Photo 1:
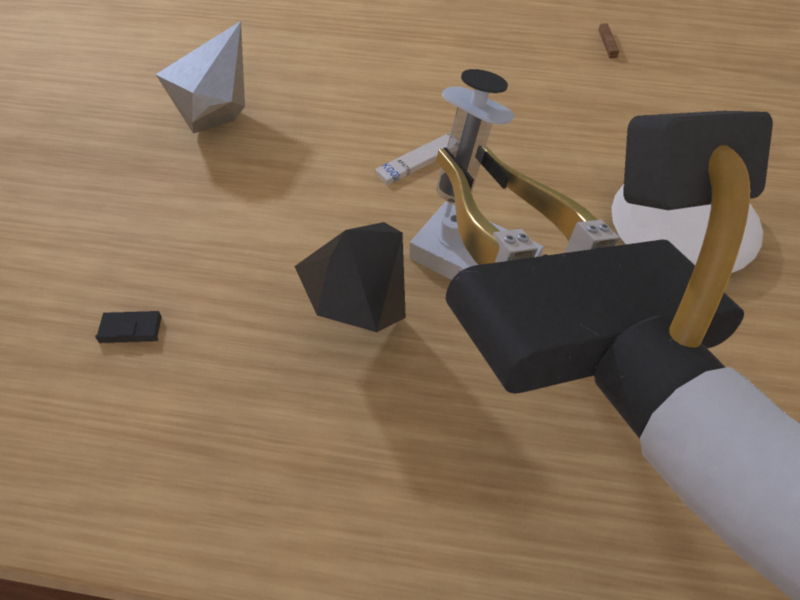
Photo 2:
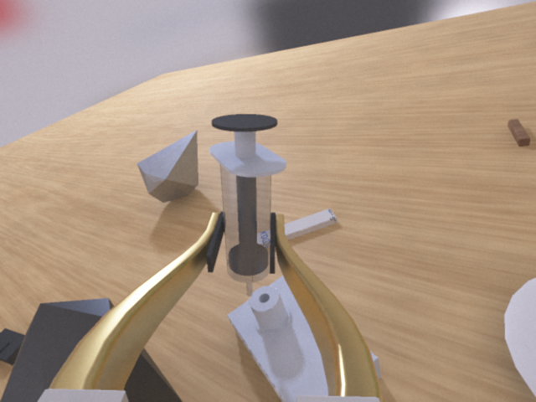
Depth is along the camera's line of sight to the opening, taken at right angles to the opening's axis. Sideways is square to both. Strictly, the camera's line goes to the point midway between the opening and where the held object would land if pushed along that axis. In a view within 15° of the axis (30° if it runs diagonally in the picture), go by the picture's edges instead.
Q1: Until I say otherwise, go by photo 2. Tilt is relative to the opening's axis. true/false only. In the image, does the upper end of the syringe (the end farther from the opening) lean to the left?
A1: false
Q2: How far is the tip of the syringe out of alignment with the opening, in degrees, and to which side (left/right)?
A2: 17 degrees, left
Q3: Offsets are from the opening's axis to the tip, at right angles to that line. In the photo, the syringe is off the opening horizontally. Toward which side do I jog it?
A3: The right side
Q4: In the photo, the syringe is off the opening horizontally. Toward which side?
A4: The left side
